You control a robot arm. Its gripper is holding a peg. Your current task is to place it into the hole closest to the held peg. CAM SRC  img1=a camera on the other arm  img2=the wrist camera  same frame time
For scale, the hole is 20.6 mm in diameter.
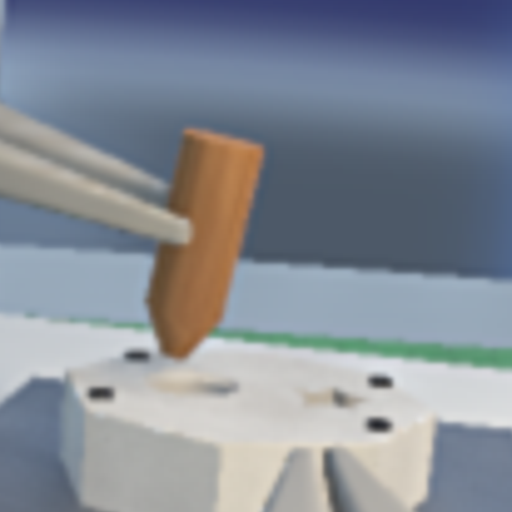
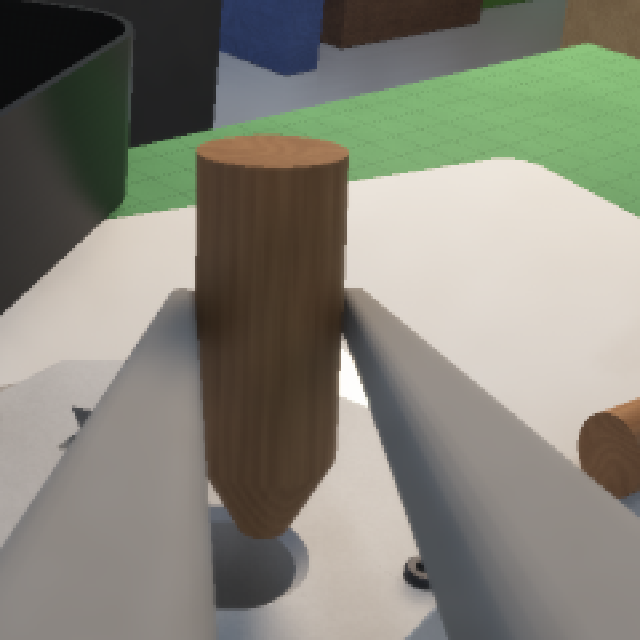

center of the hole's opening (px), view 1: (190, 383)
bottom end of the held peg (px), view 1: (173, 355)
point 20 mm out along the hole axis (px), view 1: (196, 302)
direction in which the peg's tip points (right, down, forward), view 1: [-0.23, 0.95, 0.22]
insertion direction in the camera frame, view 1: [-0.08, 0.98, 0.18]
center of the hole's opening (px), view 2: (225, 554)
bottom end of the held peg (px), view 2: (262, 526)
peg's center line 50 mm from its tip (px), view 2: (272, 176)
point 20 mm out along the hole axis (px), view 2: (237, 440)
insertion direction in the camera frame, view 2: [-0.06, 0.93, 0.35]
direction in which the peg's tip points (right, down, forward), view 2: [0.00, 0.98, 0.21]
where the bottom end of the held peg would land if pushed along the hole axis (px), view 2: (257, 566)
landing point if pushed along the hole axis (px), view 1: (171, 383)

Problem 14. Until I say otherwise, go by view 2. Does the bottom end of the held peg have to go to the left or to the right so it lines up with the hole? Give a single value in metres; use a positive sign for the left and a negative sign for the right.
0.0048

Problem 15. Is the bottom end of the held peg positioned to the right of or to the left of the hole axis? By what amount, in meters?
right, 0.0048 m

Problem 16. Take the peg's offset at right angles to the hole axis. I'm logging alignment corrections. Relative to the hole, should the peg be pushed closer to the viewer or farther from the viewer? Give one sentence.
It should be pushed farther from the viewer.

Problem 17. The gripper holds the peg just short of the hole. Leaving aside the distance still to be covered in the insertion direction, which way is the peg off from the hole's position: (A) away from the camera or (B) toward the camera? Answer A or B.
B

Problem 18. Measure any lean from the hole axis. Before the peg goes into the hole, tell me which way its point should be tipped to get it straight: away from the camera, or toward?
Away

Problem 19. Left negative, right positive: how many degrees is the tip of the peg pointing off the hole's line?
4°

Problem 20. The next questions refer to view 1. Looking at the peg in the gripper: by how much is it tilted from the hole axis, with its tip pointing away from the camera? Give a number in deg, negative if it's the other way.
3
